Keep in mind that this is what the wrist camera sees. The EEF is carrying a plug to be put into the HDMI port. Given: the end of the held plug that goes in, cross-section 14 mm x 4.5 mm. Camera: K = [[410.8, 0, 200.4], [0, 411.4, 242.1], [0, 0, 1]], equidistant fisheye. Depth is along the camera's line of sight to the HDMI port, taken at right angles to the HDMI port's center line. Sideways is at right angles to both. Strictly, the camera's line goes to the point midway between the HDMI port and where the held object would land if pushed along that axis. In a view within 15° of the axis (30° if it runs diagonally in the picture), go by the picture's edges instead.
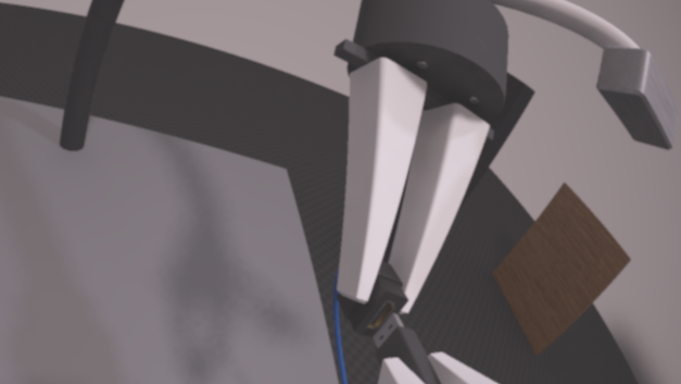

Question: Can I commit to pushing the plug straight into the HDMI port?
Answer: Yes. It's lined up and straight, so slide it straight in.

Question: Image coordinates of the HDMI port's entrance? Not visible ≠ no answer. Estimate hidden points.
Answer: [381, 316]

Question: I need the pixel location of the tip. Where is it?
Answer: [386, 326]

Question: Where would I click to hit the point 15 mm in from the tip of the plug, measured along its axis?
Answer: [399, 352]

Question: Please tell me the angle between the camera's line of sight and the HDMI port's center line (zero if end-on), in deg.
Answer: 48

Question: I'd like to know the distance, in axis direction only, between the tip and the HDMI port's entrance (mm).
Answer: 6

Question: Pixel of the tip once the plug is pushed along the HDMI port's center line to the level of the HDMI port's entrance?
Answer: [381, 316]
